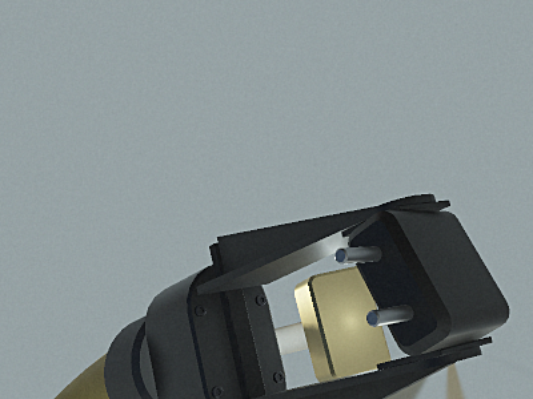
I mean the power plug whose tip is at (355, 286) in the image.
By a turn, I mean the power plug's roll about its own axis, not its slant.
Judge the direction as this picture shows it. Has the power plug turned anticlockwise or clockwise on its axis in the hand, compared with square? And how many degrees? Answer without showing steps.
anticlockwise, 15 degrees

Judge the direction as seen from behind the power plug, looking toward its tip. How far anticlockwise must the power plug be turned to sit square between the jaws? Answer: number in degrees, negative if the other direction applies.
15

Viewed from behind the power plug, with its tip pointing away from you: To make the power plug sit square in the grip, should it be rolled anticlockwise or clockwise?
anticlockwise
